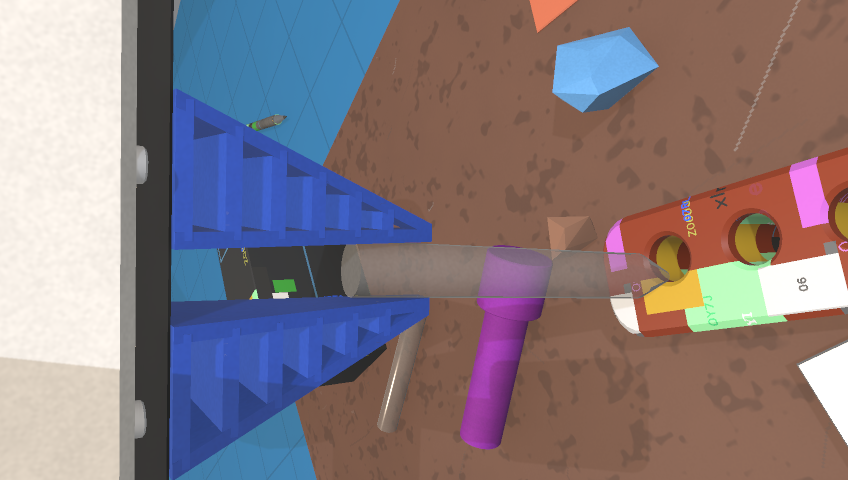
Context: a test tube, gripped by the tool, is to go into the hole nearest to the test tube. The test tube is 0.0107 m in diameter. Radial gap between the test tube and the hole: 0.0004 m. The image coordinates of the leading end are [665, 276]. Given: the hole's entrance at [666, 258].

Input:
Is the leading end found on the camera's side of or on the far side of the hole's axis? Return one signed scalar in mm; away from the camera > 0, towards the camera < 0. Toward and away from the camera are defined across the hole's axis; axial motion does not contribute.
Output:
-0.3

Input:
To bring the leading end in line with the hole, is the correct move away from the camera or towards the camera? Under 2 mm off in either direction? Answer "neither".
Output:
neither

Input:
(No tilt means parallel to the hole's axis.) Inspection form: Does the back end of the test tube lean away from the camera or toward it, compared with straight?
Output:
The back end leans 7° away from the camera.

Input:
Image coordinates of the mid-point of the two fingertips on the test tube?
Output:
[424, 268]

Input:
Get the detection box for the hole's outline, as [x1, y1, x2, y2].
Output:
[646, 235, 687, 282]

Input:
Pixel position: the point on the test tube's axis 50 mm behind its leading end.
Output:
[491, 272]

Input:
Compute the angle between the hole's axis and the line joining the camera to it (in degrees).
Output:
35°

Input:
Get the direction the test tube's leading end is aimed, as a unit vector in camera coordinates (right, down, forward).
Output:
[0.89, 0.04, 0.45]

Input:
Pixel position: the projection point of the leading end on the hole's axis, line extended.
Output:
[663, 258]

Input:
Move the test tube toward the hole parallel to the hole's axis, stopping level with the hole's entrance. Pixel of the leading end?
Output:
[668, 276]

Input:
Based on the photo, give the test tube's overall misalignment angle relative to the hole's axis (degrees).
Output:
8°
